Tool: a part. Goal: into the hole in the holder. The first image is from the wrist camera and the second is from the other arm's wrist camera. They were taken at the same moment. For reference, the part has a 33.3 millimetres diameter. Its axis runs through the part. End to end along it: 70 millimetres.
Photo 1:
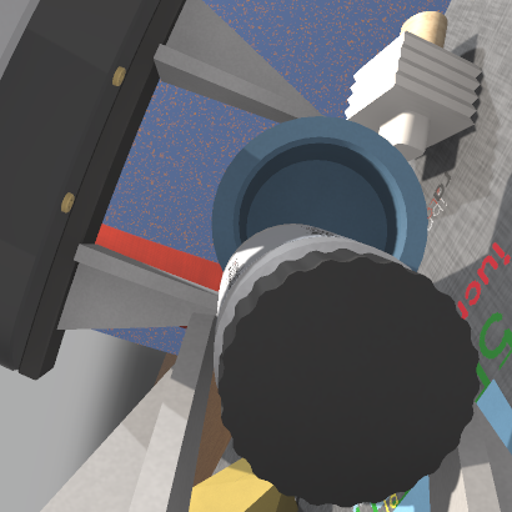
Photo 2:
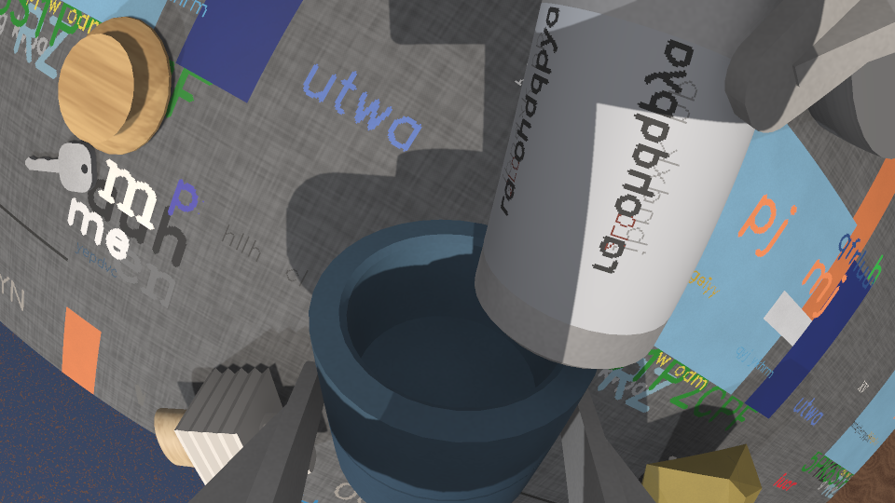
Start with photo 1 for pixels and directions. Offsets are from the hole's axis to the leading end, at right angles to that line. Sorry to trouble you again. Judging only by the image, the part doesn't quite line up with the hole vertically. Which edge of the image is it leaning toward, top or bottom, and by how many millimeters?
Bottom, 17.1 mm

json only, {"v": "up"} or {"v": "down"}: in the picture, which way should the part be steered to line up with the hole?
{"v": "up"}

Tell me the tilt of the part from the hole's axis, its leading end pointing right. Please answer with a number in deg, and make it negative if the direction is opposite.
-6.3

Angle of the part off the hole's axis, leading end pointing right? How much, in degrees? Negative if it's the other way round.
-6.3

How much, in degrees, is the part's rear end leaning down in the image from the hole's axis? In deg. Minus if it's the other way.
6.9

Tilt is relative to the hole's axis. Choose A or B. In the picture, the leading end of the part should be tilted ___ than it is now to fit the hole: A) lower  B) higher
A

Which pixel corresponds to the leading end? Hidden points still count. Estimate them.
x=292, y=295

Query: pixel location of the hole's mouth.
x=320, y=222

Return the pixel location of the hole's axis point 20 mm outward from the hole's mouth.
x=324, y=214

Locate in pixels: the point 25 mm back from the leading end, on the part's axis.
x=305, y=316

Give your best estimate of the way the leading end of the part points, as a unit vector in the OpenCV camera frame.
[-0.18, 0.04, 0.98]

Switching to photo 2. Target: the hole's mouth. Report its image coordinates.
x=459, y=307

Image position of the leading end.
x=565, y=308

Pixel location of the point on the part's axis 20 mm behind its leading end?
x=604, y=205

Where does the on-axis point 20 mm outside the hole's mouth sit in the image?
x=474, y=211

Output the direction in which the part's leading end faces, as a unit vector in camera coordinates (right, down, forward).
[-0.18, 0.84, 0.51]

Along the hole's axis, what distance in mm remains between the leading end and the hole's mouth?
2.5 mm

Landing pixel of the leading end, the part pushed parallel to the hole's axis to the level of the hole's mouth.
x=561, y=317

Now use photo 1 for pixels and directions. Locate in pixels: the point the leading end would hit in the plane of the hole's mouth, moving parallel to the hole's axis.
x=292, y=295
